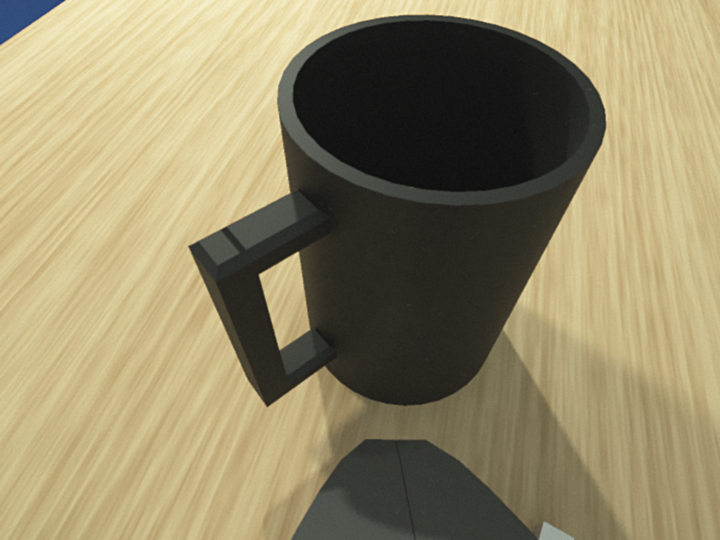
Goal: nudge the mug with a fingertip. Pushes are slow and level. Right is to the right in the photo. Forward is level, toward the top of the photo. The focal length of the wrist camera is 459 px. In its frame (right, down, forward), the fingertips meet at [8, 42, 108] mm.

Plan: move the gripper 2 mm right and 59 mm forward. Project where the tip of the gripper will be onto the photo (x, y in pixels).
[392, 253]

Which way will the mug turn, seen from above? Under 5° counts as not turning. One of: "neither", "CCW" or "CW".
neither
